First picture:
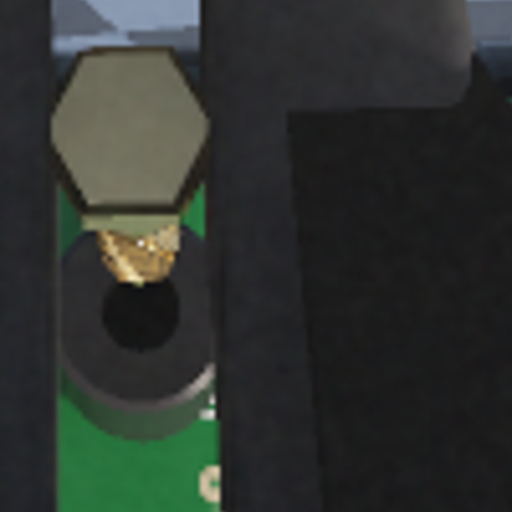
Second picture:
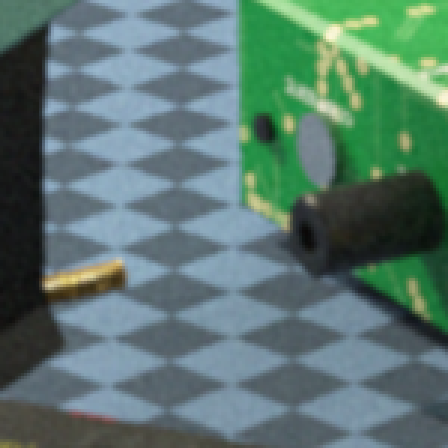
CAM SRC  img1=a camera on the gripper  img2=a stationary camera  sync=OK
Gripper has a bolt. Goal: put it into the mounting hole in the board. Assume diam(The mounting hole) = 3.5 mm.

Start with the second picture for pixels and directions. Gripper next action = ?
It's lined up and straight, so guide it straight in.
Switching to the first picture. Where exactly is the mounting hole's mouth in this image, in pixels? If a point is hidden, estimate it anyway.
(140, 309)
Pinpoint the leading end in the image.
(139, 241)
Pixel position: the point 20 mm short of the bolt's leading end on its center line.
(128, 129)
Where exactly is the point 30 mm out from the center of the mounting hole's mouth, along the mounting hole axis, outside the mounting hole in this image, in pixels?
(138, 173)
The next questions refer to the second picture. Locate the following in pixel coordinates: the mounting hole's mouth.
(306, 237)
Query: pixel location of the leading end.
(121, 274)
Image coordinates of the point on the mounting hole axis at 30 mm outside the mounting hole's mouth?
(35, 299)
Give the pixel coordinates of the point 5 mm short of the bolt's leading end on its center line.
(76, 284)
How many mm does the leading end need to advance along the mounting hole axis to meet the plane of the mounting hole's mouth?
20.6 mm
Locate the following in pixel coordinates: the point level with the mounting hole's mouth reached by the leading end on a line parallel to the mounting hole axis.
(306, 232)
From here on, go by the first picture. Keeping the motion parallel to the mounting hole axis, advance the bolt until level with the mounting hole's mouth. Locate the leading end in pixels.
(140, 322)
